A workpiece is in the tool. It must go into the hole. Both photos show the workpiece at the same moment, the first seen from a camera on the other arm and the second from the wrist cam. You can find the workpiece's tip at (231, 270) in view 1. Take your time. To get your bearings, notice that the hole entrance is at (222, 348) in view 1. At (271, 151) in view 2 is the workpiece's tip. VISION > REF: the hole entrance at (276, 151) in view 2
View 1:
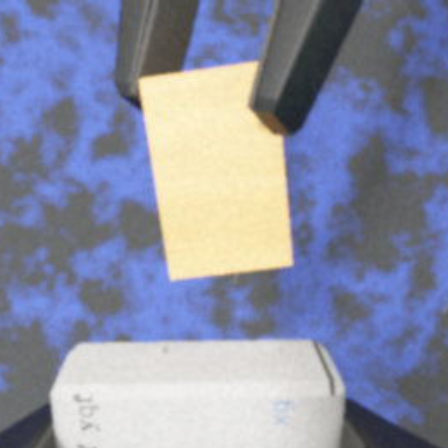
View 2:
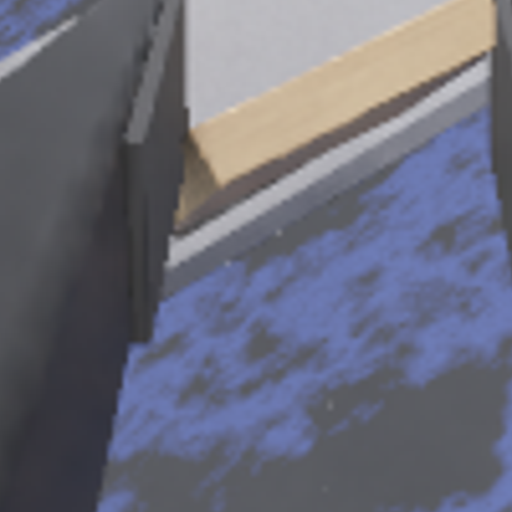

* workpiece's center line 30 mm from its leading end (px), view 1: (210, 102)
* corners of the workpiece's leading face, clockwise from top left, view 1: (172, 274), (290, 260), (292, 265), (170, 280)
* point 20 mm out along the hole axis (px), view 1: (221, 248)
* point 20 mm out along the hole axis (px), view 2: (290, 132)
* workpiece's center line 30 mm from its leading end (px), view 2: (340, 95)
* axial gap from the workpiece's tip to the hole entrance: 15.8 mm
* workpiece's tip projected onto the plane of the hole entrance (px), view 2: (262, 165)
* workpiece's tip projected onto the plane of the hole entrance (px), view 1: (231, 347)
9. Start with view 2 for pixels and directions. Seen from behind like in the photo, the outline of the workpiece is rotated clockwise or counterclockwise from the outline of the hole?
clockwise
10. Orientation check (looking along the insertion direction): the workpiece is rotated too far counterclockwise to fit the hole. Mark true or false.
False
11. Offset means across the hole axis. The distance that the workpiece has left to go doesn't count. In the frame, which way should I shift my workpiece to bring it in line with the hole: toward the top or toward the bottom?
top
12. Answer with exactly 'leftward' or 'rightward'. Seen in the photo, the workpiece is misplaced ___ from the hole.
leftward
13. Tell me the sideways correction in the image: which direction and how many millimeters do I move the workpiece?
Right, 1.3 mm
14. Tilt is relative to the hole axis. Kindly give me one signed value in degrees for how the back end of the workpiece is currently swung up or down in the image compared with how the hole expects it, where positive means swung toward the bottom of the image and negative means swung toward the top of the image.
-3°
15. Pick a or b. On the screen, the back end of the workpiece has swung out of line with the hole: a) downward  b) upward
b
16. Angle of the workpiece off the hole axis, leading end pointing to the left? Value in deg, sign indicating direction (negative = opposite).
6
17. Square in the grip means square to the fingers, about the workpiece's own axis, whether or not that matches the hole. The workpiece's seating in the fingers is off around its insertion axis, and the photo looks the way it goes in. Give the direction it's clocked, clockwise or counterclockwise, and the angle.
counterclockwise, 28°
